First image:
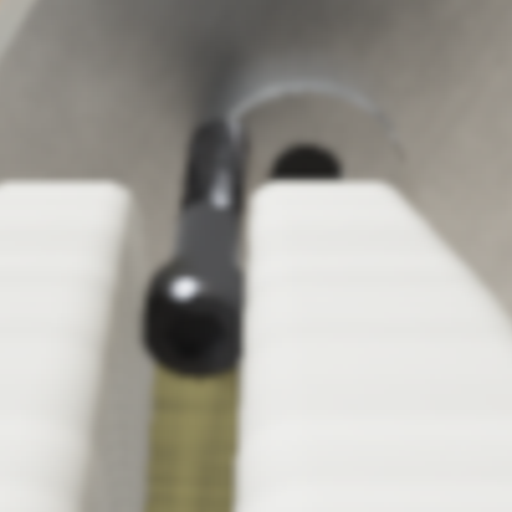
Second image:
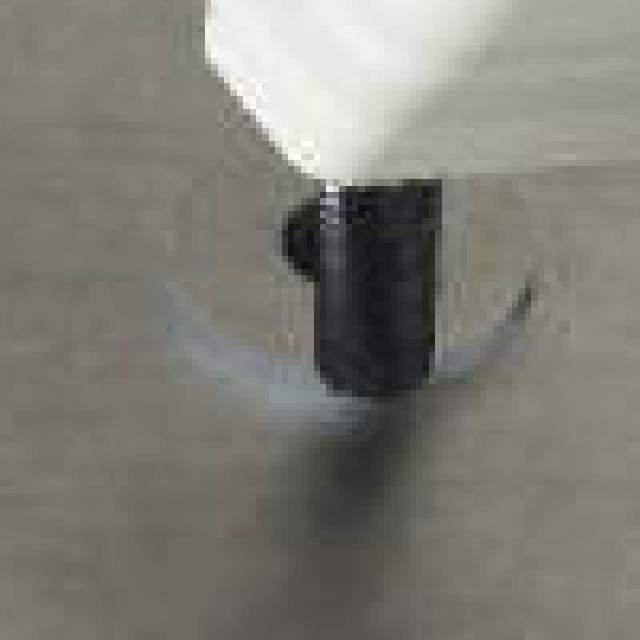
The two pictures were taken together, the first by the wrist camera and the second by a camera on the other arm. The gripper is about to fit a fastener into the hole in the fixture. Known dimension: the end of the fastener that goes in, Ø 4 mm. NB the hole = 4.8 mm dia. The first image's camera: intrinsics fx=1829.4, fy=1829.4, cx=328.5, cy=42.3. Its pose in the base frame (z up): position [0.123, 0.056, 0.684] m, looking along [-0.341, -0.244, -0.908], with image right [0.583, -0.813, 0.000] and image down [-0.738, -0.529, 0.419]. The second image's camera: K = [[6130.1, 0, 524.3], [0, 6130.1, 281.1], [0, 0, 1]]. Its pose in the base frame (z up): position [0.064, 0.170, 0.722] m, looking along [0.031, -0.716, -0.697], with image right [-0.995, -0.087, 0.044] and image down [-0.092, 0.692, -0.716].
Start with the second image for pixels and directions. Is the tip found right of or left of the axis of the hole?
Right
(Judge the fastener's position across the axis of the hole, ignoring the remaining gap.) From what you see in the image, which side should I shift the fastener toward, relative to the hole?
The left
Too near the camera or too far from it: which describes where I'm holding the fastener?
Too near the camera.
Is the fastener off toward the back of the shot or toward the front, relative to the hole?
Toward the front
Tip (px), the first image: (219, 145)
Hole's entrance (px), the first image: (306, 176)
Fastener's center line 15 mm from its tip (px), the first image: (204, 271)
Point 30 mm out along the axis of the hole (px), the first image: (300, 472)
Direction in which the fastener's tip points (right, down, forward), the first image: [0.00, -0.42, 0.91]
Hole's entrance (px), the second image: (351, 240)
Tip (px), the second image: (373, 364)
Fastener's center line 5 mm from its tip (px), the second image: (377, 254)
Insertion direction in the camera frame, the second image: [-0.04, 0.72, 0.70]
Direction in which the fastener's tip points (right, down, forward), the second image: [-0.04, 0.72, 0.70]
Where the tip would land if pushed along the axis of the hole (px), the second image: (373, 368)
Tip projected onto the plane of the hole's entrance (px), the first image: (219, 143)
